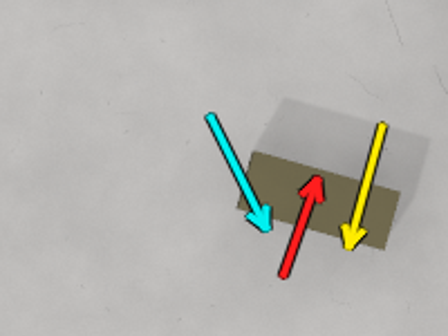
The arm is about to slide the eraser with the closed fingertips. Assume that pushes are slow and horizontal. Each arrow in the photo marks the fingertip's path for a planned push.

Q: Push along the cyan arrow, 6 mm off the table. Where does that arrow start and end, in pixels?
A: From (210, 116) to (266, 227)

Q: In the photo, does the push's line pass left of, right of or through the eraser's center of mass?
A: Left of it

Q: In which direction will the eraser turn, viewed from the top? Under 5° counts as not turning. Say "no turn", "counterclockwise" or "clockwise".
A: counterclockwise
